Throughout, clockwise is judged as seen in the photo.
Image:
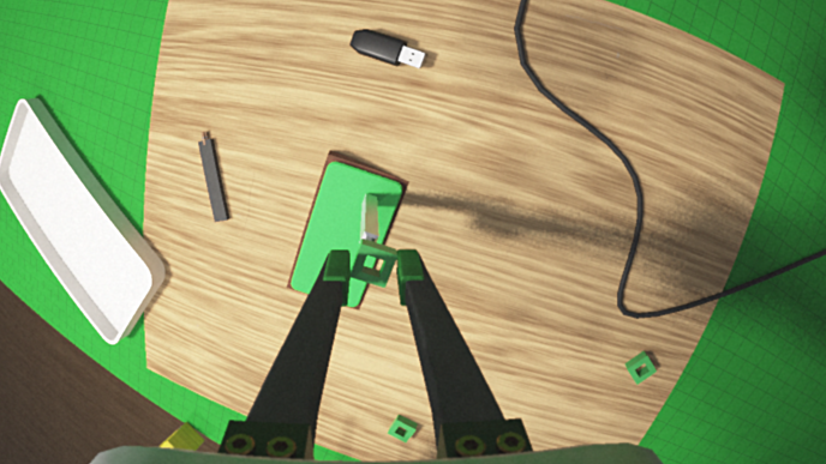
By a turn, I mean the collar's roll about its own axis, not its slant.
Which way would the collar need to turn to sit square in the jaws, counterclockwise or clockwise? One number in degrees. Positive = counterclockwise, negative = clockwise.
19
